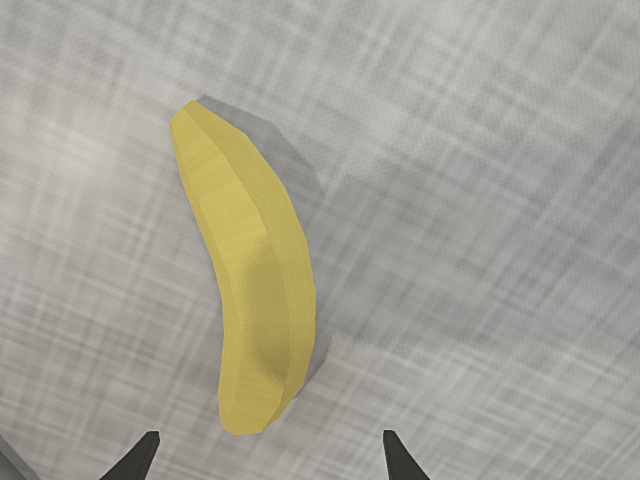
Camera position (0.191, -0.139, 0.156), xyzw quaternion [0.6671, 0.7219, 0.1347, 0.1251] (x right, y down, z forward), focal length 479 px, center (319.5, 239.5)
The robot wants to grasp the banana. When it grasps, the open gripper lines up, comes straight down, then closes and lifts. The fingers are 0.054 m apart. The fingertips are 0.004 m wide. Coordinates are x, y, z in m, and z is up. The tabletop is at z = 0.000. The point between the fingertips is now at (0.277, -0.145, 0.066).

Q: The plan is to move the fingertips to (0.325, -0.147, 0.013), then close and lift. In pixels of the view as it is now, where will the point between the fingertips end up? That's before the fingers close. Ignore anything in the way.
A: (272, 430)

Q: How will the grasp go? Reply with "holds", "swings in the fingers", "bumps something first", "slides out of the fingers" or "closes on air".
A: slides out of the fingers
